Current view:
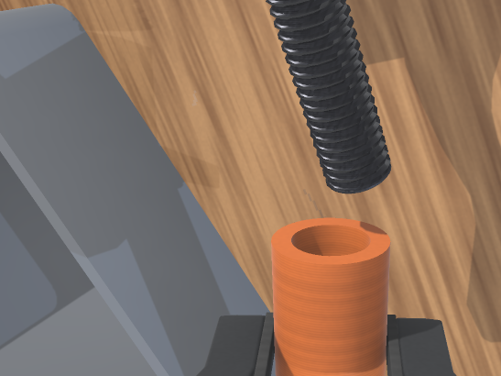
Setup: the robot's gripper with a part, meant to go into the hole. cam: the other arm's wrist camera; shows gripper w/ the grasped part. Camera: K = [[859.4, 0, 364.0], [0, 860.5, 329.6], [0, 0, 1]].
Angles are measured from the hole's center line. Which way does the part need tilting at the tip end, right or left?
Left
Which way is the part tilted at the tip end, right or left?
Right
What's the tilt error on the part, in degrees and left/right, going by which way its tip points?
16° right
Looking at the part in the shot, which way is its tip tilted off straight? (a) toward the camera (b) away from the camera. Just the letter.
b
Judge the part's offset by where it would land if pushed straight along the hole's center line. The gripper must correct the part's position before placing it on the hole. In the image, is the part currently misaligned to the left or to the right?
To the right
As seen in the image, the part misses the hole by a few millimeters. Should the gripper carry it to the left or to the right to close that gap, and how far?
To the left, 4 mm
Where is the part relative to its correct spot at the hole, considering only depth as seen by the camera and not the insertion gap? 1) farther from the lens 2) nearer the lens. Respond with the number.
1
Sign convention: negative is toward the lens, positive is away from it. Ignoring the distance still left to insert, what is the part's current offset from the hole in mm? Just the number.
4
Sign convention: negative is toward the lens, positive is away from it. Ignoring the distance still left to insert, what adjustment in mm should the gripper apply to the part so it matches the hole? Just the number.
-4
